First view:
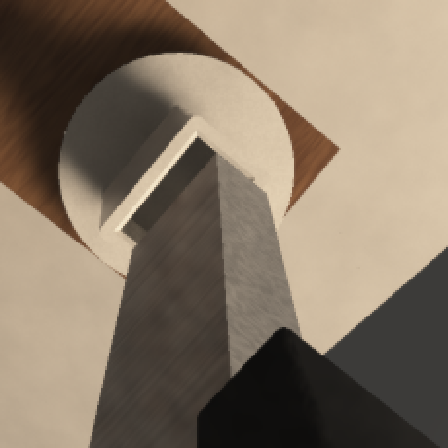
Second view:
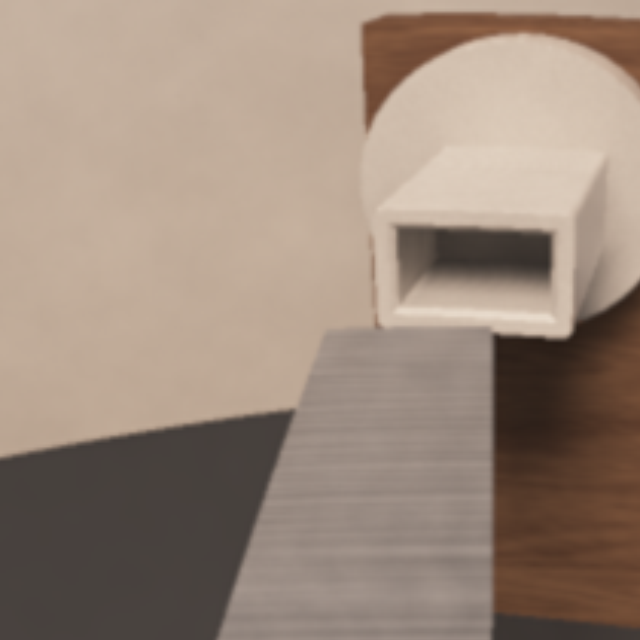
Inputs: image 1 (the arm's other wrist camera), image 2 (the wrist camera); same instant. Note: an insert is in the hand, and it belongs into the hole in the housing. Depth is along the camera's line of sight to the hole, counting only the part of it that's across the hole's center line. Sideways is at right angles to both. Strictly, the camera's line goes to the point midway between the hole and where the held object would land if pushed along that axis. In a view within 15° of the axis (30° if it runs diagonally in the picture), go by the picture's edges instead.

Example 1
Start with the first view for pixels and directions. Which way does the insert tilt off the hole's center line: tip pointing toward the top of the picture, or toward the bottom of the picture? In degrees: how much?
Up, 9°
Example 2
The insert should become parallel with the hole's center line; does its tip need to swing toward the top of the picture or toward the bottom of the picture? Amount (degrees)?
Down, 9°
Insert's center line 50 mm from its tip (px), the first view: (197, 366)
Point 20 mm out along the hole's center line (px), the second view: (444, 313)
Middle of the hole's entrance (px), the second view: (472, 272)
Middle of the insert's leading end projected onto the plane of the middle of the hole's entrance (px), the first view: (182, 193)
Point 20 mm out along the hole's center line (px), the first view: (194, 221)
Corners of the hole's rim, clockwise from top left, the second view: (394, 229), (552, 235), (550, 316), (397, 308)
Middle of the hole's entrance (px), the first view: (184, 204)
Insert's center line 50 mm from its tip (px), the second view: (378, 551)
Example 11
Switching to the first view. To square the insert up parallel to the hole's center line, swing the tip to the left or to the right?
Left
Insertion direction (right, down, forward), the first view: [-0.10, -0.14, 0.99]
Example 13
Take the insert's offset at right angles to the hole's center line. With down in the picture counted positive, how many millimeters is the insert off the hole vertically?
-2.3 mm
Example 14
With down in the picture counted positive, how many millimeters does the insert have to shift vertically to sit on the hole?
2.3 mm
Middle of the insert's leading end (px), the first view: (198, 221)
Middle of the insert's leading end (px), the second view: (410, 363)
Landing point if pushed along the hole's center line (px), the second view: (463, 283)
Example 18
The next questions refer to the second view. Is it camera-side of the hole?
No.
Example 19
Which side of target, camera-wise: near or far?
Far.
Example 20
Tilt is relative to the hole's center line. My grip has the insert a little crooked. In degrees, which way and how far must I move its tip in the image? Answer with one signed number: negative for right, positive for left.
-8°
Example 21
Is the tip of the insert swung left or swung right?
It's swung left.
